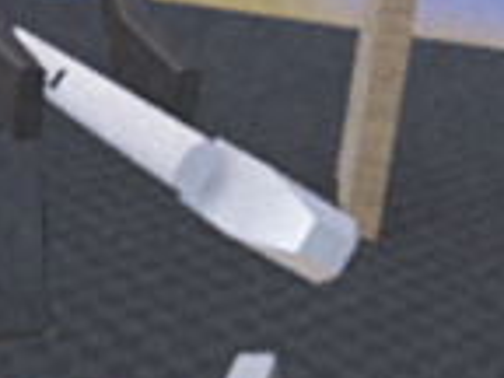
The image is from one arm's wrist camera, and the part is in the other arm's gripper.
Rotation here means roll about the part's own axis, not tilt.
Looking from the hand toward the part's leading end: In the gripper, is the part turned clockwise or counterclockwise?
counterclockwise
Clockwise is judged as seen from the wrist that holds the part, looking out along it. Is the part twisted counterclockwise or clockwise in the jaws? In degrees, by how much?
counterclockwise, 30 degrees
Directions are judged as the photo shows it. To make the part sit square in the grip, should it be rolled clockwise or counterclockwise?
counterclockwise
